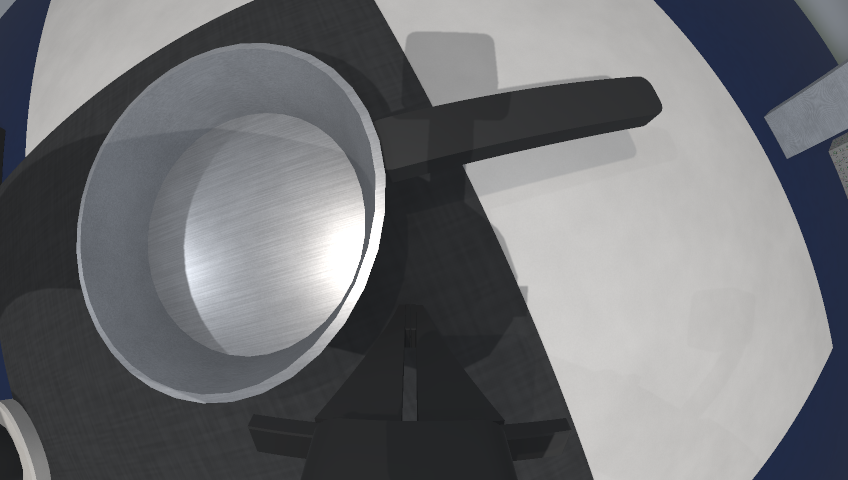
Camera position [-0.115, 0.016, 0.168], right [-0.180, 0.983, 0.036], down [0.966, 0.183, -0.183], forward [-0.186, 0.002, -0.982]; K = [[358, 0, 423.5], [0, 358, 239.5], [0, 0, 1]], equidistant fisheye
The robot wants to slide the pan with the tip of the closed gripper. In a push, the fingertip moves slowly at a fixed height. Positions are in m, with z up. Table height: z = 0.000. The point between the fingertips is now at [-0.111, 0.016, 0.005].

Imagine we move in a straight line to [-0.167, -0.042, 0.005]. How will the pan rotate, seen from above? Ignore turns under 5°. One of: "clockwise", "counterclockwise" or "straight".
counterclockwise

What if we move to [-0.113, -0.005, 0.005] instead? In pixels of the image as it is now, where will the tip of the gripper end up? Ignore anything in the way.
[366, 300]

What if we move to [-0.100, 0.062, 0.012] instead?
[507, 353]

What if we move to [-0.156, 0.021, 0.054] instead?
[451, 184]

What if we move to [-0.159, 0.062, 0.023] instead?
[535, 221]

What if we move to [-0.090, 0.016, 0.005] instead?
[402, 358]
